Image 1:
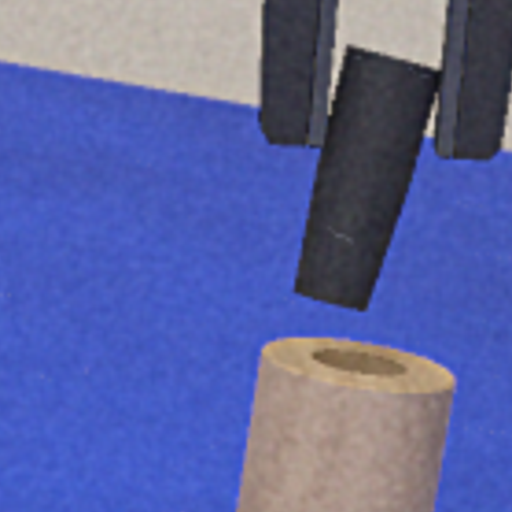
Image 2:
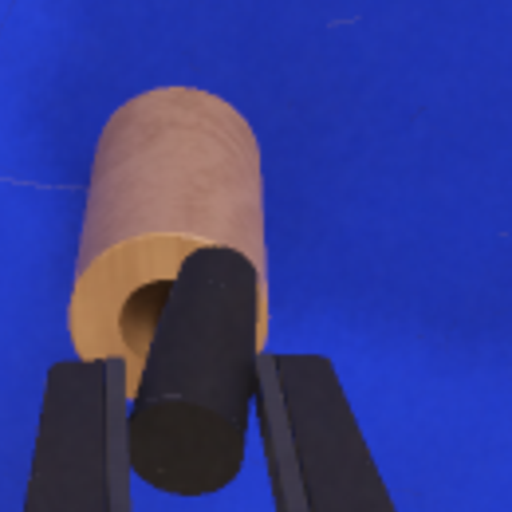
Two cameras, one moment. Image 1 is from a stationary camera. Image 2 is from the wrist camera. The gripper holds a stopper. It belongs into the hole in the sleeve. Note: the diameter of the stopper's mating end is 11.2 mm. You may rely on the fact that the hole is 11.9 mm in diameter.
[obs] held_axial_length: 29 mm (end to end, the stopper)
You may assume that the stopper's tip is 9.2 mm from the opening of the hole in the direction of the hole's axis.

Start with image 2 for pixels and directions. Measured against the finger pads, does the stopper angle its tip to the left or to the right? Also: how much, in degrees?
right, 11°
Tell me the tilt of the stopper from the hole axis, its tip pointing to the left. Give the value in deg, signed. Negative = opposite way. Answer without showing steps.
-6
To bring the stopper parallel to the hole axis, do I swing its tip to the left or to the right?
left
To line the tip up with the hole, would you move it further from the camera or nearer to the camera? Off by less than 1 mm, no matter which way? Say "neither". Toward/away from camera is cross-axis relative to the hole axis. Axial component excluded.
further
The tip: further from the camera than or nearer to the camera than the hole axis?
nearer
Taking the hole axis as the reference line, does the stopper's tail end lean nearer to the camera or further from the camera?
further
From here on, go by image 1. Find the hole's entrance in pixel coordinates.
[359, 362]
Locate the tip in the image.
[329, 301]
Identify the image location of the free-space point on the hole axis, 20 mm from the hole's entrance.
[385, 201]
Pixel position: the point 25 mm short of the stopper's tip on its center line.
[384, 94]
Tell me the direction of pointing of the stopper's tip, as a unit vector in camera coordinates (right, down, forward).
[-0.26, 0.96, 0.06]
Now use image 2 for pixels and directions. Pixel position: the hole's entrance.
[168, 323]
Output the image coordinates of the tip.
[218, 278]
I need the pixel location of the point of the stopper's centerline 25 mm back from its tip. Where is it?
[189, 420]
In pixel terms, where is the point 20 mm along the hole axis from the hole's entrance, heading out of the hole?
[163, 412]
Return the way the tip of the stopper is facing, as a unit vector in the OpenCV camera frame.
[0.14, -0.57, 0.81]
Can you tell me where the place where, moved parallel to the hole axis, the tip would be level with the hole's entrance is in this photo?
[218, 242]
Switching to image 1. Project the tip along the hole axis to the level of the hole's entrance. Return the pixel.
[317, 377]
